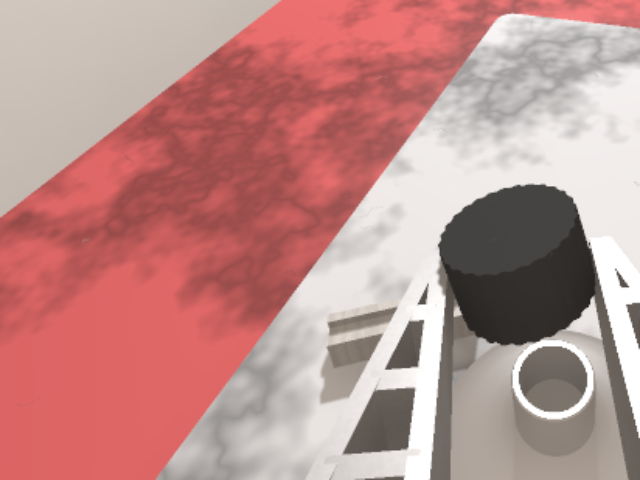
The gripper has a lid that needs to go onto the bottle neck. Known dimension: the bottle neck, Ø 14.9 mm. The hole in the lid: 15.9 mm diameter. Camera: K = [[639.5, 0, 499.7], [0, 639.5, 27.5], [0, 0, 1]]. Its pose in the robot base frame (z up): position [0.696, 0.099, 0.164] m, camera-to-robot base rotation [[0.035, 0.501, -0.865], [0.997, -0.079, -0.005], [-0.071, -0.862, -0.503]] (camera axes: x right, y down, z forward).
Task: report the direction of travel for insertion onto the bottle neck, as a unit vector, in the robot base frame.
[0.00, 0.00, -1.00]
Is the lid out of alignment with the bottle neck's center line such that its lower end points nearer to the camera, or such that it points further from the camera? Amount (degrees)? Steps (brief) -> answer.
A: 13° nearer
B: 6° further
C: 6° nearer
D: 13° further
Lower end at [528, 290]
10 mm back along its center line: [510, 237]
If it were straight, that would be at [525, 246]
The difference has a component of 12.1 px further from the camera
At about 5.32 px/mm, that's 12.1 / 5.32 = 2.3 mm
Its back end leans asin(2.3 / 10) = 13° that way, so its lower end points nearer to the camera
So: A
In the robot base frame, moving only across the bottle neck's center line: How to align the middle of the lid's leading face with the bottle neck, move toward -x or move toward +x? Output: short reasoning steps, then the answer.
Move to the right ≈ 3.1 mm, along [0.03, 1.00, 0.00]
Move further from the camera ≈ 1.6 mm, along [-1.00, 0.03, 0.00]
x: 3.1 × 0.03 + 1.6 × -1.0 = -1.5 mm
So: -x
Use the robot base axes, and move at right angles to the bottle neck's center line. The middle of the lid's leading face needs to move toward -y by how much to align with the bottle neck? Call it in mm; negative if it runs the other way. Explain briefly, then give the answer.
Move to the right ≈ 3.1 mm, along [0.03, 1.00, 0.00]
Move further from the camera ≈ 1.6 mm, along [-1.00, 0.03, 0.00]
y: 3.1 × 1.0 + 1.6 × 0.03 = 3.1 mm
So: -3.1
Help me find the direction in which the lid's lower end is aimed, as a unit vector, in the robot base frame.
[0.23, 0.21, -0.95]
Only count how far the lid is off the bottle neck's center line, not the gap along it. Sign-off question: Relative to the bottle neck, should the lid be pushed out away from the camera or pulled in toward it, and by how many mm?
Out away from the camera, 1.6 mm
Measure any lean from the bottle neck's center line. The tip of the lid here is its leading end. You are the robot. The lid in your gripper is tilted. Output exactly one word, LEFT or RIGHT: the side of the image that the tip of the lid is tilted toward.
RIGHT
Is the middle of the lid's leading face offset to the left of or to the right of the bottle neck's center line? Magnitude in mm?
Left, 3.1 mm
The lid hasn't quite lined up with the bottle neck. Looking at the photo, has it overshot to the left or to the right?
It has overshot to the left.
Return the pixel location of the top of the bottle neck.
[552, 377]
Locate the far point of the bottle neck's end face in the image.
[550, 338]
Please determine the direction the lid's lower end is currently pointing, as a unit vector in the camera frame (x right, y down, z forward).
[0.28, 0.92, 0.27]
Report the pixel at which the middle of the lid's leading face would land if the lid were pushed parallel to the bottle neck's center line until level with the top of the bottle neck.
[536, 387]
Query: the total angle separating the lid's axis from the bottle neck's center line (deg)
18°
